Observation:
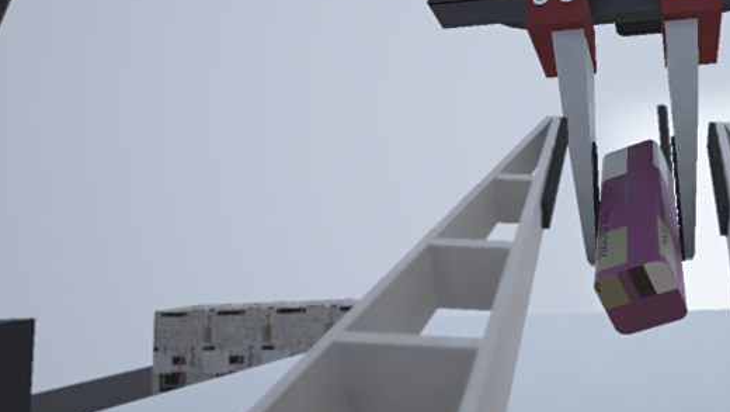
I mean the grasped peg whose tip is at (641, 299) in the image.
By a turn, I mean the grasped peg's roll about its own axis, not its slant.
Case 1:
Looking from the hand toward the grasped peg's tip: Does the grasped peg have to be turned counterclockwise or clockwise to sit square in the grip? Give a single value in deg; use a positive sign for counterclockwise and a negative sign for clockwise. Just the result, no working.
16.4
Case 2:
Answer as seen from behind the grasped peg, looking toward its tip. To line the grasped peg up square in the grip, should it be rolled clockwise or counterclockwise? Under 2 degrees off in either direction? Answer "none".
Counterclockwise
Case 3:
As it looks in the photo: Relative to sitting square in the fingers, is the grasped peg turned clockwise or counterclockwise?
Counterclockwise
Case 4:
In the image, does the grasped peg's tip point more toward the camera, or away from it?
Toward
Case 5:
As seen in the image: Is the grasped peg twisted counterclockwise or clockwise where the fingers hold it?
Counterclockwise
